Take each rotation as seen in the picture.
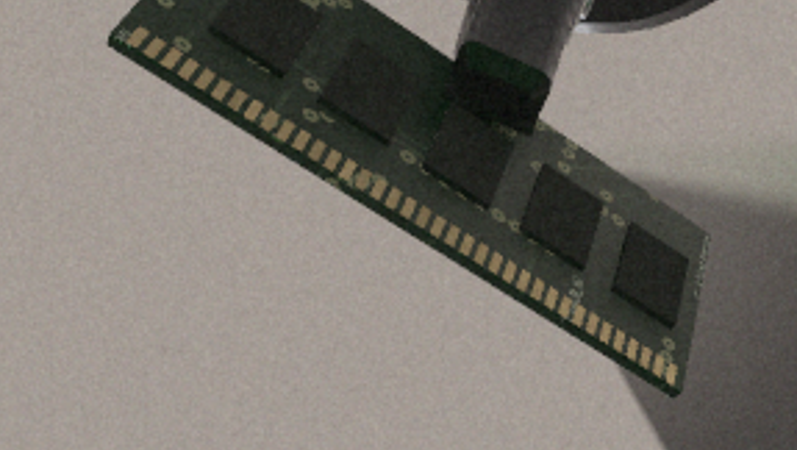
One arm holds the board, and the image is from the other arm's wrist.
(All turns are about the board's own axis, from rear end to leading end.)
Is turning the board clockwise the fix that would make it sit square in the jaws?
no

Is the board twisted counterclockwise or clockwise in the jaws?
clockwise
